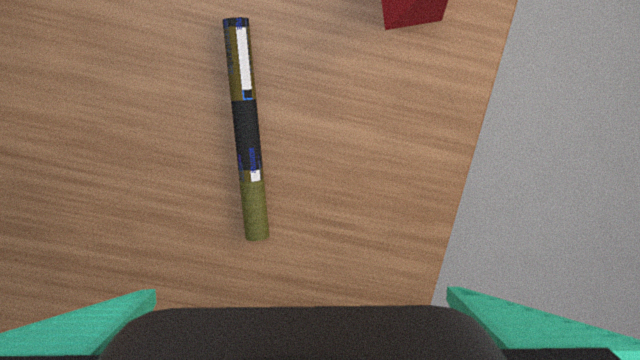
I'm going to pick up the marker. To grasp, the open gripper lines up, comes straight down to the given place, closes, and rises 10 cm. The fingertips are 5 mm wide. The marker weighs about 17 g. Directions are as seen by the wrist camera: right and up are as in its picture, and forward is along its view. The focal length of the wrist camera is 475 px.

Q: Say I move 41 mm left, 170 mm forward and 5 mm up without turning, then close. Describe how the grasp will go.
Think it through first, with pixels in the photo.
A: Open fingertips: [182, 226] and [318, 225]
Their height above the table: 6 mm
Way in: clear.
The fingers overlap it by 10 mm from their tips.
Width at the pads: 15 mm
Once gripped, the pads press on it head-on.
Weight: about 17 g
Center of mass: [247, 133], 62 mm horizontally from the middle of where it's gripped
The pads can hold that.
Answer: It's held firmly, and lifts cleanly.

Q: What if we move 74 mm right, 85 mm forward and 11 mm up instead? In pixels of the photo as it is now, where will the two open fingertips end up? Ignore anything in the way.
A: [368, 231] and [551, 230]

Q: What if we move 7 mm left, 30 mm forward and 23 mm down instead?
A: [164, 337] and [406, 333]

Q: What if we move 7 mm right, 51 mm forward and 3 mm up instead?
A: [215, 259] and [431, 258]

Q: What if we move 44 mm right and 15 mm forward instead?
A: [301, 285] and [562, 282]

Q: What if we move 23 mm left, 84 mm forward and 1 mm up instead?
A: [168, 251] and [354, 250]

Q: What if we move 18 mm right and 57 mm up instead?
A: [214, 111] and [503, 112]

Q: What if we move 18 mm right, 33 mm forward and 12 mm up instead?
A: [233, 244] and [470, 242]
